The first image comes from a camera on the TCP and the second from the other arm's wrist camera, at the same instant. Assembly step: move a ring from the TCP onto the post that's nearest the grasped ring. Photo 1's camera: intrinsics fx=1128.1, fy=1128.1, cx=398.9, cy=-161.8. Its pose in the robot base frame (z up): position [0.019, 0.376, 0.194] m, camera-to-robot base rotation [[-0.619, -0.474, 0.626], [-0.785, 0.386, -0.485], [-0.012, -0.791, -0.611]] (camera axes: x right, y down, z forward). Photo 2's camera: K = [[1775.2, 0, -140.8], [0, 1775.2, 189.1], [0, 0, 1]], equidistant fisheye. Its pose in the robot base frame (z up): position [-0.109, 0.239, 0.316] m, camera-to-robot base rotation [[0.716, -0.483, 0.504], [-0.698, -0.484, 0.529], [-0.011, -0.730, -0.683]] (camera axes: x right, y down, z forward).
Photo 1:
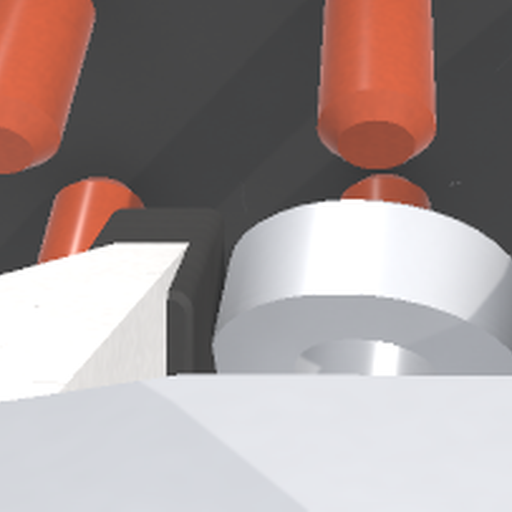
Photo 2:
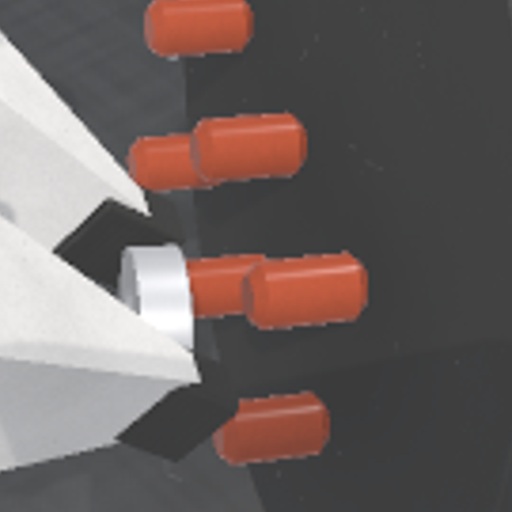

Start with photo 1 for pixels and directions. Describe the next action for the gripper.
Tilt the ring's rear end 5° right, pivoting on its leading end. Shift the ring 5.0 mm towards the camera. Then push it straight on.
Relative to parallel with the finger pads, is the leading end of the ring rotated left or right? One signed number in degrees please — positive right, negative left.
5
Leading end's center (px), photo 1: (376, 282)
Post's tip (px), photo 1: (376, 145)
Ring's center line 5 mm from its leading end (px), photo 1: (370, 337)
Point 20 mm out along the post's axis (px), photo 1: (373, 352)
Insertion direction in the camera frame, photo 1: [-0.01, -0.61, 0.79]
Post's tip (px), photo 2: (247, 297)
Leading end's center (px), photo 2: (179, 324)
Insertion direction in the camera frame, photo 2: [0.99, -0.08, 0.07]
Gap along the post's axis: 11.0 mm
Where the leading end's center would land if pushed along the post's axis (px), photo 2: (243, 317)
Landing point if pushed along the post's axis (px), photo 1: (377, 177)
